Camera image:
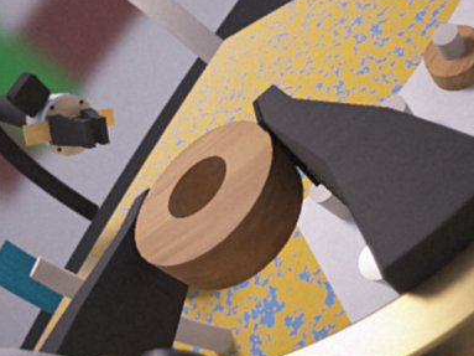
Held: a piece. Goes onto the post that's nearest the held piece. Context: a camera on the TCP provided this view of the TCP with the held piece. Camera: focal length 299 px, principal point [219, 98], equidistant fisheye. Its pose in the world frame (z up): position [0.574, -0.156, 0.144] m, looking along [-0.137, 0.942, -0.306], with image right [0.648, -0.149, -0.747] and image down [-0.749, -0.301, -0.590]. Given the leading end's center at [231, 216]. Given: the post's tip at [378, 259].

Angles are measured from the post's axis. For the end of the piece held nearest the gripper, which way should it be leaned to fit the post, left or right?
left

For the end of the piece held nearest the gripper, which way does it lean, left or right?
right

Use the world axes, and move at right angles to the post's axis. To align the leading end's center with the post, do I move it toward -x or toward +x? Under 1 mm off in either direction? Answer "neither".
+x

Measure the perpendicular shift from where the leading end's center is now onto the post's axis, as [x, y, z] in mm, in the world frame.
[10.4, 2.6, 0.0]

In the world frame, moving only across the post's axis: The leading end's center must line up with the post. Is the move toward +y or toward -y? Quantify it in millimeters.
+y, 3 mm

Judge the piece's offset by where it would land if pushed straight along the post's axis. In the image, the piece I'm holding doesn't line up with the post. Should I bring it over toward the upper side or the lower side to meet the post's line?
upper

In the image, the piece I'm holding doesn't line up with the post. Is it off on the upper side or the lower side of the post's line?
lower

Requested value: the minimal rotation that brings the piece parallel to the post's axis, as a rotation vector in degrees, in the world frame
[-1, -10, 0]

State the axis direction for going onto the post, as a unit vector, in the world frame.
[0.00, 0.00, -1.00]

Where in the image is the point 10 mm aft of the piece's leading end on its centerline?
[206, 194]

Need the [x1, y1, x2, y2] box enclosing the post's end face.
[359, 238, 397, 279]

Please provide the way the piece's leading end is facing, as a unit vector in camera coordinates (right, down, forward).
[0.62, 0.70, 0.35]

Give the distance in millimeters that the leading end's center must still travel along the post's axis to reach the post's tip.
72 mm

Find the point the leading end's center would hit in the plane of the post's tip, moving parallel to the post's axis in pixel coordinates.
[361, 280]

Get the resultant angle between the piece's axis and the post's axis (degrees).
10°
